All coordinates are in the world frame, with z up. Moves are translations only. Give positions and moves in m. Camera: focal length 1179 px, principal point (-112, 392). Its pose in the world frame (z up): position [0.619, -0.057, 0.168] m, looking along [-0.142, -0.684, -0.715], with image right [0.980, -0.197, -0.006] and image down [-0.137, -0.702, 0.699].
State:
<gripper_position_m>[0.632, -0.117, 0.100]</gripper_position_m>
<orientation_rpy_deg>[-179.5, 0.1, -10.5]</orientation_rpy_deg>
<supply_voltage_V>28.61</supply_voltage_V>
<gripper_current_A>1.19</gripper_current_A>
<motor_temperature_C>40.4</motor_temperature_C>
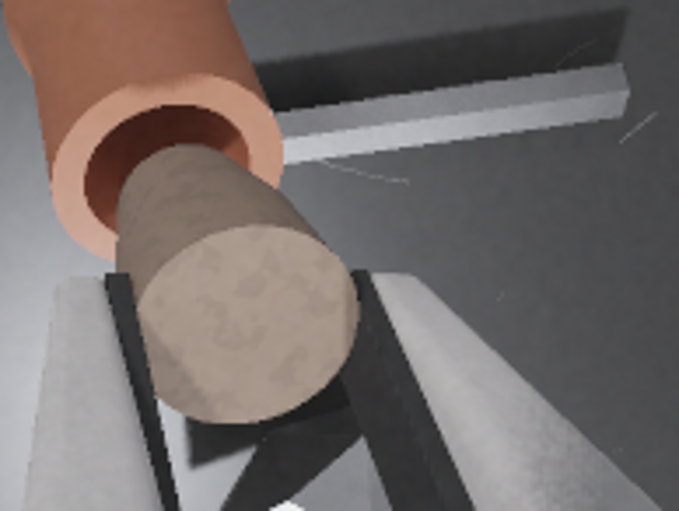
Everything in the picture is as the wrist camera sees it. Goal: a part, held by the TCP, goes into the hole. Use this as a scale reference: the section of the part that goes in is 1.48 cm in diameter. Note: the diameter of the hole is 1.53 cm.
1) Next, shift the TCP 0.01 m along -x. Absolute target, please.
[0.622, -0.117, 0.100]
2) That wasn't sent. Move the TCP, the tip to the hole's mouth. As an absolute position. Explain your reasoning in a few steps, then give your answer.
Now at [0.632, -0.117, 0.100]
Move by [0.000, -0.002, -0.007]
x: 0.632 + 0.000 = 0.632
y: -0.117 - 0.002 = -0.119
z: 0.100 - 0.007 = 0.093
=> [0.632, -0.119, 0.093]
